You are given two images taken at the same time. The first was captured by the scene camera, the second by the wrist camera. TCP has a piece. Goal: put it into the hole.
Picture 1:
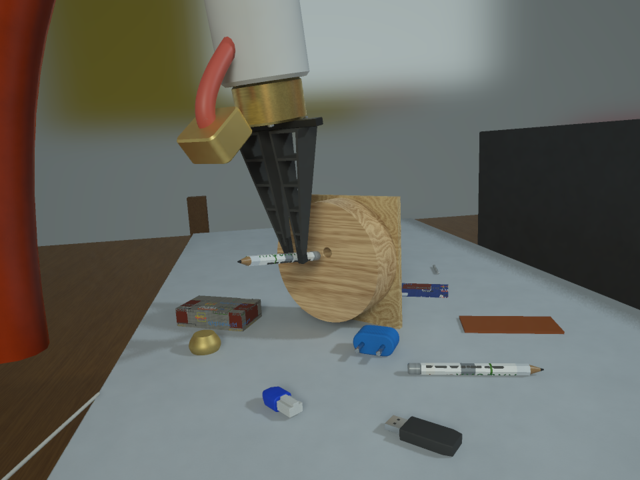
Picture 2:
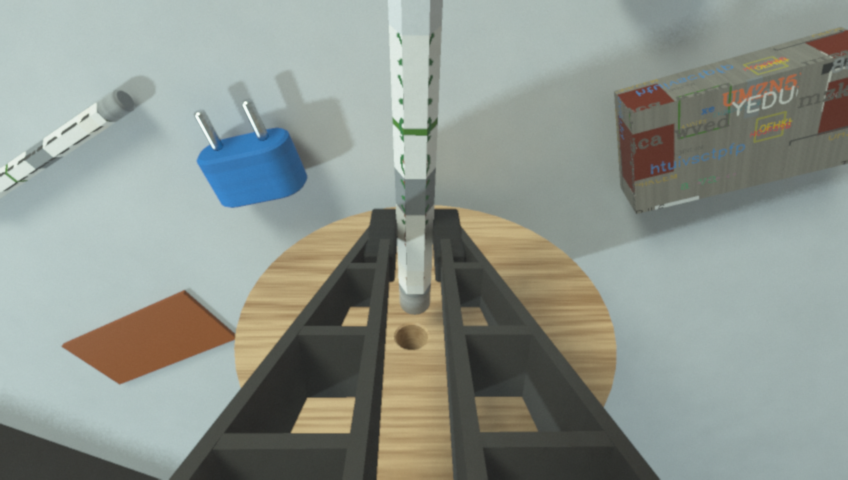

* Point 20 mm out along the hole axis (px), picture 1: (315, 256)
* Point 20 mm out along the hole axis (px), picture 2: (411, 291)
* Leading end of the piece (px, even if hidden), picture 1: (317, 255)
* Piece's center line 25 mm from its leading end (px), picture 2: (415, 249)

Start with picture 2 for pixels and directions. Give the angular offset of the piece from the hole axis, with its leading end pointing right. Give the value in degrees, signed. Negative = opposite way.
0
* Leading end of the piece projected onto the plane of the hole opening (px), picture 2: (414, 336)
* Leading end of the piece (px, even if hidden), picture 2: (414, 303)
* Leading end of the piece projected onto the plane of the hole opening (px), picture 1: (326, 252)

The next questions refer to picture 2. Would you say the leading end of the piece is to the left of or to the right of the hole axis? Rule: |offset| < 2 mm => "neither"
neither

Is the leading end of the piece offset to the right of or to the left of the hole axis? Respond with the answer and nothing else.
Right

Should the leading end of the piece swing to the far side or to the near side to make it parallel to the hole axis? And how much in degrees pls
Near side, 9°
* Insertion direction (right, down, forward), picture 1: [0.59, -0.18, 0.79]
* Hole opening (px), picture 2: (411, 336)
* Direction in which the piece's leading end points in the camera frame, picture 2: [-0.01, 0.67, 0.75]
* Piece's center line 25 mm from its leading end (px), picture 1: (301, 256)
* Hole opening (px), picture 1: (327, 252)

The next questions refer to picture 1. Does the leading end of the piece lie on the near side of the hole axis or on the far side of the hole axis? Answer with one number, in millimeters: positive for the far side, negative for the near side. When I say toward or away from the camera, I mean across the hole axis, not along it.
1

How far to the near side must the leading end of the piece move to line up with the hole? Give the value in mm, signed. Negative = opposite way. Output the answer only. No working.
1
